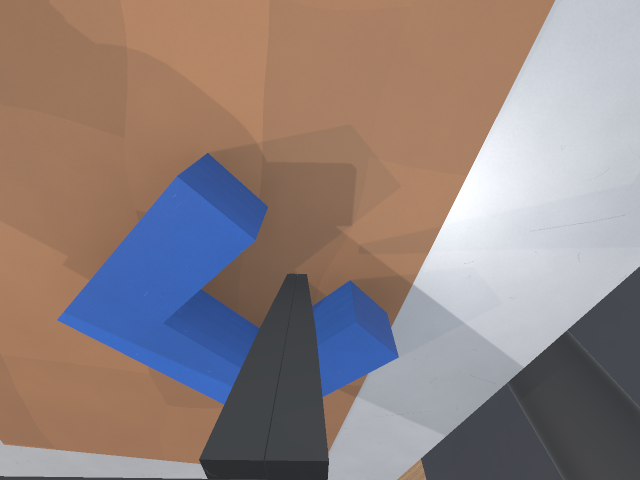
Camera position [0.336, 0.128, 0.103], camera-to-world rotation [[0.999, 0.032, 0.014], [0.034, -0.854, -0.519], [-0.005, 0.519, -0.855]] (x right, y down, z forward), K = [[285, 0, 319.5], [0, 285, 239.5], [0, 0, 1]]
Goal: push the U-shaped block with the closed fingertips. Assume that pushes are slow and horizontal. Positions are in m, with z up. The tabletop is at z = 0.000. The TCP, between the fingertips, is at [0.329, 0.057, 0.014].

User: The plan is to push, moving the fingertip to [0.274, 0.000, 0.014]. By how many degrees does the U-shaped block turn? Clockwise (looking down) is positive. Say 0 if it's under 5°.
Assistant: 0
